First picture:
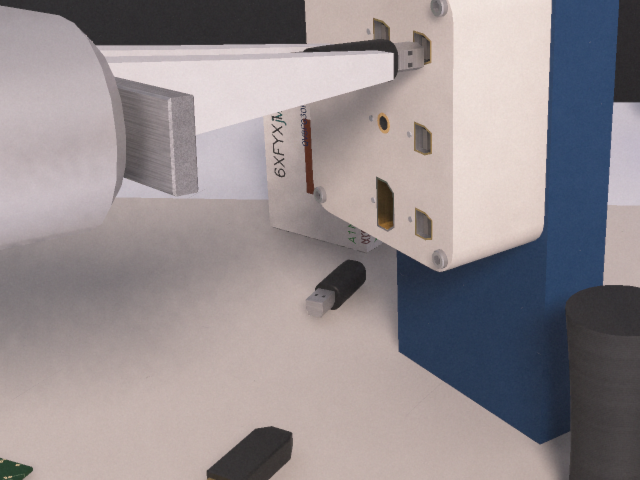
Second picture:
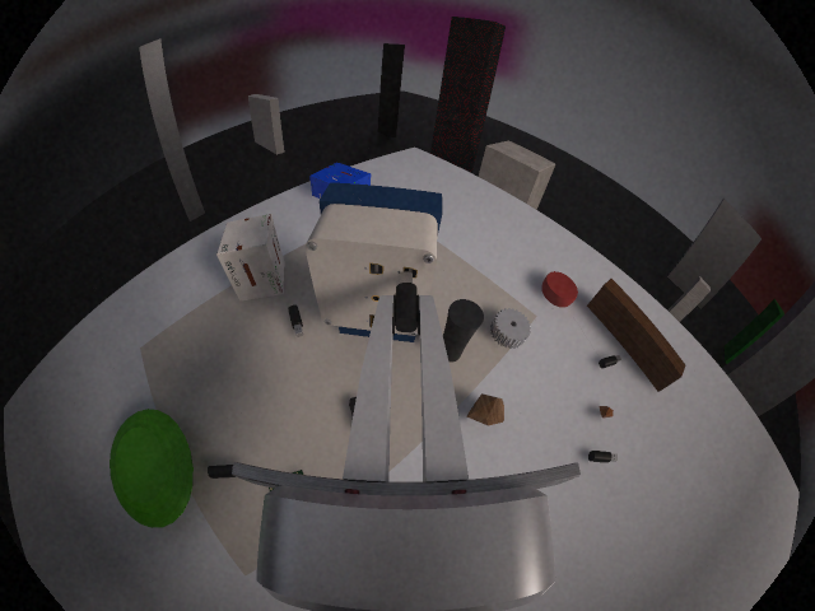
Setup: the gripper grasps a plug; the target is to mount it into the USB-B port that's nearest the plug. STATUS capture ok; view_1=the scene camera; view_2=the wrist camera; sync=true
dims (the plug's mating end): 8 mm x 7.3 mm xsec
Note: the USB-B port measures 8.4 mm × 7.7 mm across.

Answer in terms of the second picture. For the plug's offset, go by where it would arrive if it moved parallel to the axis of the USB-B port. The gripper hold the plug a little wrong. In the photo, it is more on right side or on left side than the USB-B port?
Left side

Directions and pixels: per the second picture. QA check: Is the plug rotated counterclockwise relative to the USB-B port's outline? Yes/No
Yes

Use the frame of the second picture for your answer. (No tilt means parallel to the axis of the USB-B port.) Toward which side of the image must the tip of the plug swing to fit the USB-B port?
Right

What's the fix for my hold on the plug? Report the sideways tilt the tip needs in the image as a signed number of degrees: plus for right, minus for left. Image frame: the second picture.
4°

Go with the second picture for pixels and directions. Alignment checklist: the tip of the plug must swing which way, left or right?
right

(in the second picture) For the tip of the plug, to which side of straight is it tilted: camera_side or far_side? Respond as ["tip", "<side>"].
["tip", "far_side"]

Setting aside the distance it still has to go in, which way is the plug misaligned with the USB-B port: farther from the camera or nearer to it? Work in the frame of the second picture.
Farther

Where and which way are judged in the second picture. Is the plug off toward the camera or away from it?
away
